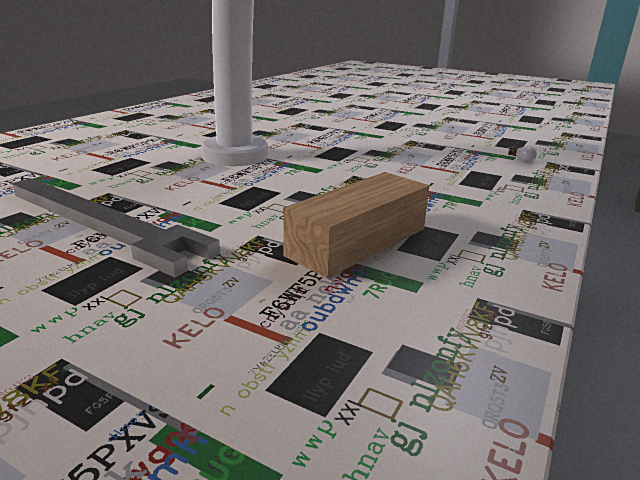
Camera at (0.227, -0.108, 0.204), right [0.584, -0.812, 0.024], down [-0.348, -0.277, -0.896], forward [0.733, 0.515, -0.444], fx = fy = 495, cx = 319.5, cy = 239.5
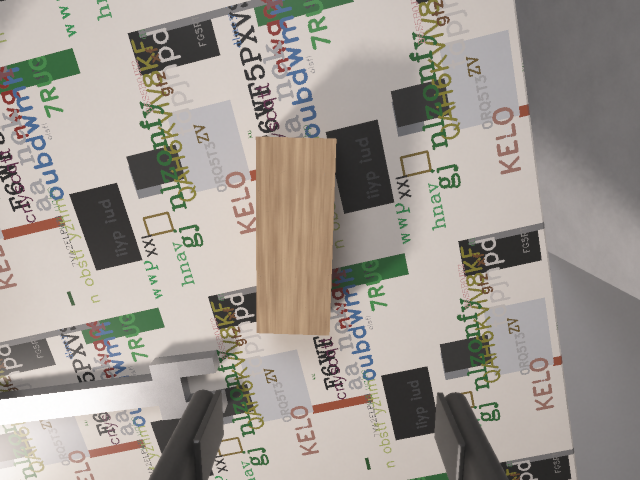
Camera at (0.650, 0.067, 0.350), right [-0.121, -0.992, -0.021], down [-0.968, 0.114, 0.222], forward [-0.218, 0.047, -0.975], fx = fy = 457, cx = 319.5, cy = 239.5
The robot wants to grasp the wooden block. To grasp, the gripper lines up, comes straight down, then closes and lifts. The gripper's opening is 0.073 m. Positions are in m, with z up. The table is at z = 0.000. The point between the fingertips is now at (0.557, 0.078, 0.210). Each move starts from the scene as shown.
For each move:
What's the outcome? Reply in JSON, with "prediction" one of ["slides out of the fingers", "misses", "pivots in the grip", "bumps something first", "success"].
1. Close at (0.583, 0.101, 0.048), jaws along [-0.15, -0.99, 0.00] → {"prediction": "misses"}
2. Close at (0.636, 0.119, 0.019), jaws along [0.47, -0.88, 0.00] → {"prediction": "bumps something first"}
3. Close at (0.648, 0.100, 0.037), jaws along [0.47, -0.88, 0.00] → {"prediction": "slides out of the fingers"}
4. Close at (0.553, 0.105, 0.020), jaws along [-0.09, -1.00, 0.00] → {"prediction": "success"}
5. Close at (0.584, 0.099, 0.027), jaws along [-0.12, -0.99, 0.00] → {"prediction": "success"}
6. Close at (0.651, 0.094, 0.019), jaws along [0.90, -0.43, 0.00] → {"prediction": "bumps something first"}
